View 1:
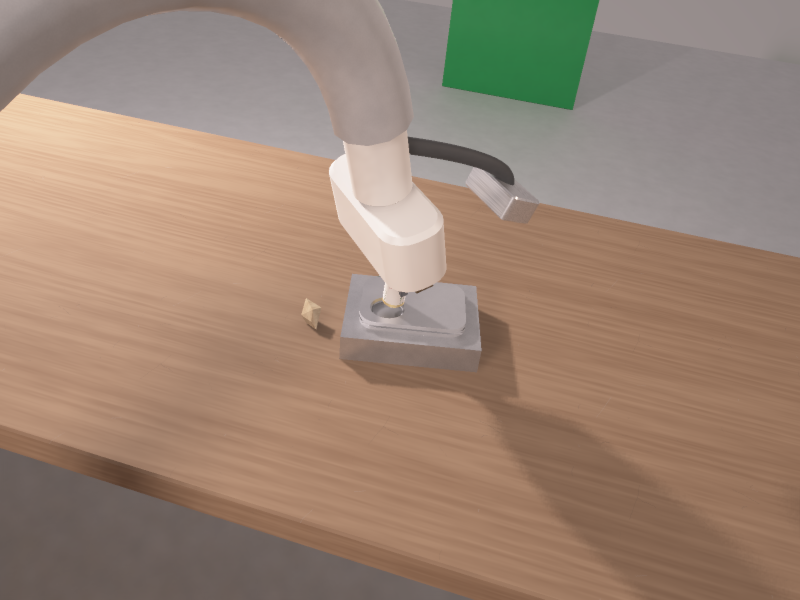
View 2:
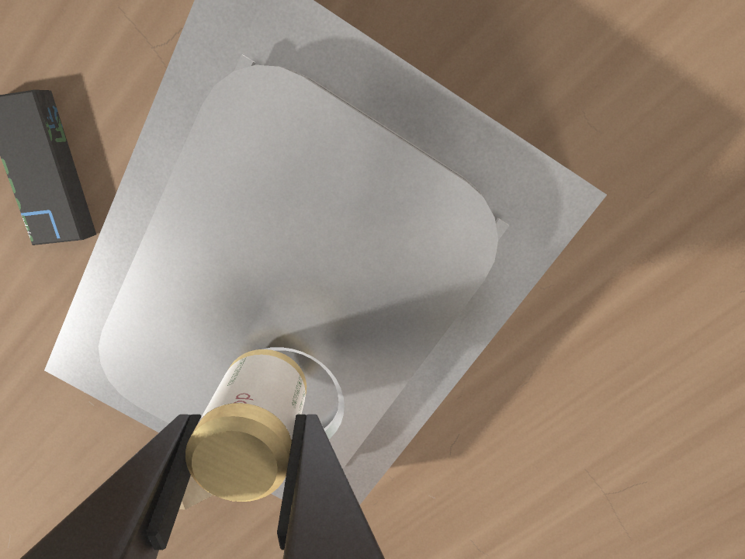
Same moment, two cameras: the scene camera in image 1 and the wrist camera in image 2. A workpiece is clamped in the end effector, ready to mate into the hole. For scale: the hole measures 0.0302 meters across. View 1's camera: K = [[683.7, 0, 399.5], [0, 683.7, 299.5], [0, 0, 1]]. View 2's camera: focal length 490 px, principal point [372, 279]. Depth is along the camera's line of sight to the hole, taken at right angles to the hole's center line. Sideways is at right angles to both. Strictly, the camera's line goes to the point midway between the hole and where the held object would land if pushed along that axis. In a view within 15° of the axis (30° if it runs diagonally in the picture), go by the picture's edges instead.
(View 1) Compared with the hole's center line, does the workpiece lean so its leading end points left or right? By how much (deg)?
3° left

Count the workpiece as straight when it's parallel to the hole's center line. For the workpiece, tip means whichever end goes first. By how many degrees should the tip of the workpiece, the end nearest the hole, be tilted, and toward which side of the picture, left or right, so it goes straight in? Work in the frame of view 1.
3° to the right

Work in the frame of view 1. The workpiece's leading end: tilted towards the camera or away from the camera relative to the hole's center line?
away

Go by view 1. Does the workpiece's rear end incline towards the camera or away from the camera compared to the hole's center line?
towards

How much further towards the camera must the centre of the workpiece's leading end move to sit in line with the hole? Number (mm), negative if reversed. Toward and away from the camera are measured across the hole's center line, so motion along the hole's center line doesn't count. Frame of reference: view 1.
6.9

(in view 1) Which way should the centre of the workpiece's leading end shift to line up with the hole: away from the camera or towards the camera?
towards
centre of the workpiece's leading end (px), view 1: [393, 301]
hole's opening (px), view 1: [387, 307]
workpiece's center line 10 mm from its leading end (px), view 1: [394, 294]
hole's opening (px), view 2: [284, 401]
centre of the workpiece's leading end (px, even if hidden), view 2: [267, 381]
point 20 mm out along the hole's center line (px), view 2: [262, 448]
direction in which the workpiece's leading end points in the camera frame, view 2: [0.00, -0.32, 0.95]
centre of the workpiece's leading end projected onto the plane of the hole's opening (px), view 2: [270, 376]
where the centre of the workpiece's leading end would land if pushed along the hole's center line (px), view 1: [392, 303]

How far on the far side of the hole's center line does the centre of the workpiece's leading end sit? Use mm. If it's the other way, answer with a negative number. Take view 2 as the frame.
-5.4
